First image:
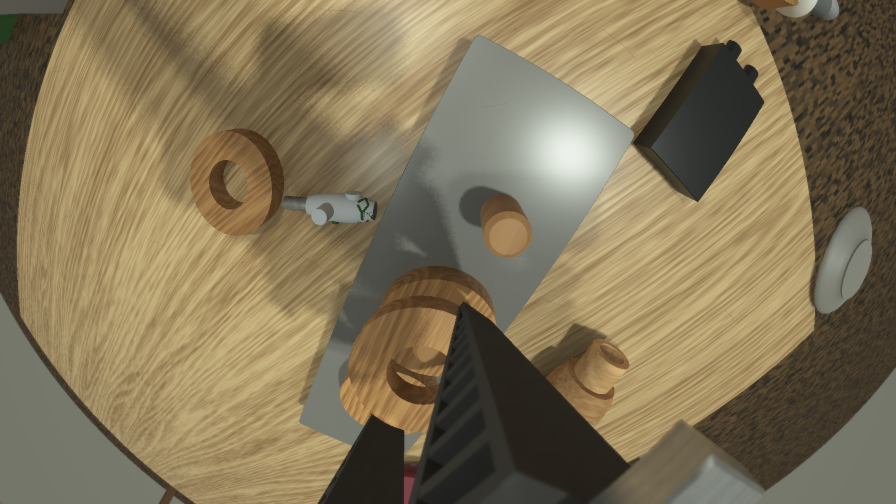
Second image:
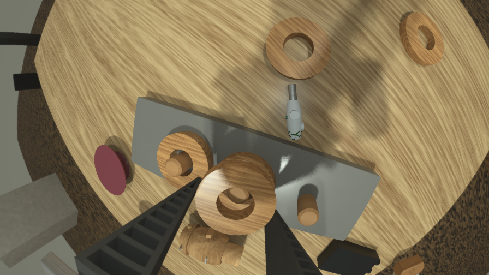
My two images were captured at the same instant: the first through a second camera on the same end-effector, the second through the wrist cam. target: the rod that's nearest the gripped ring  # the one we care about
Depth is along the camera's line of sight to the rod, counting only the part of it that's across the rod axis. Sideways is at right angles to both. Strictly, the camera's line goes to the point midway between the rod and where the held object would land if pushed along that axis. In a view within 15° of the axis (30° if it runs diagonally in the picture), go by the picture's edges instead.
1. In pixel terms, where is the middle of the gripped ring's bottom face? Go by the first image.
[423, 359]

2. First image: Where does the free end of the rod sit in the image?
[433, 353]

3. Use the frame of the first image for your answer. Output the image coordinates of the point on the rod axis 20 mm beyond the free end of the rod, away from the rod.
[428, 388]

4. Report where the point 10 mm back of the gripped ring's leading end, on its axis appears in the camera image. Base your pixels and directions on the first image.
[421, 372]

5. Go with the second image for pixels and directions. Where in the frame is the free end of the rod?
[237, 195]

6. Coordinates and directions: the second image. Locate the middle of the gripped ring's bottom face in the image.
[236, 195]

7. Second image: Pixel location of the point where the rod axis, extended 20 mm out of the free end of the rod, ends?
[229, 209]

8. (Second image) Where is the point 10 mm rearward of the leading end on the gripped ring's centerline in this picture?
[235, 202]

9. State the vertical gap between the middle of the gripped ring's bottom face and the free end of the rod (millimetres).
6.0 mm

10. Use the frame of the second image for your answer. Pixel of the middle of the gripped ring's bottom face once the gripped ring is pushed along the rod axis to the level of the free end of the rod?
[238, 191]

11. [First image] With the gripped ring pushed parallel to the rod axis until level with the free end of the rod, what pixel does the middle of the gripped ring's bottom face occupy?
[425, 350]

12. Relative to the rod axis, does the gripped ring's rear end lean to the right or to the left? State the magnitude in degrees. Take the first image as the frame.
right, 0.6°

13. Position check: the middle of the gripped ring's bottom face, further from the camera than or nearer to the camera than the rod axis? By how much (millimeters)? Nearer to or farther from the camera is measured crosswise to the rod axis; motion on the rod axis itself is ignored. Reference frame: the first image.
nearer, 1.3 mm

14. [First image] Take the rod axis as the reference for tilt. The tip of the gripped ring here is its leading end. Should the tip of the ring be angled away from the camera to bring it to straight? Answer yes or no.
no

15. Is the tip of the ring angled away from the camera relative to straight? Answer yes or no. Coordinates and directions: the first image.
yes

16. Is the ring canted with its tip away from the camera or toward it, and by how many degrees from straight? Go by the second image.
Tip away from the camera, 5.8°

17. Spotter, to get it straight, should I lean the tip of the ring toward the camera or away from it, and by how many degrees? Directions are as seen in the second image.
Toward the camera, 5.8°
